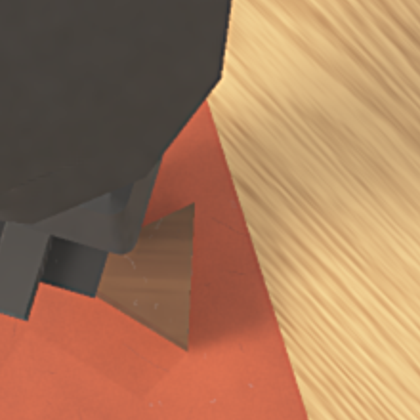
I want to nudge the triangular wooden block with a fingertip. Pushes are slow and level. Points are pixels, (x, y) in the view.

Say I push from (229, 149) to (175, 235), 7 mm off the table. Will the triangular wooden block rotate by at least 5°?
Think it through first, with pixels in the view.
In the view, it goes mostly down.
The center of mass is at (148, 276).
The push's line passes through the center of mass.
Pushing down, through the center of mass, slides it with almost no turn.
Answer: No
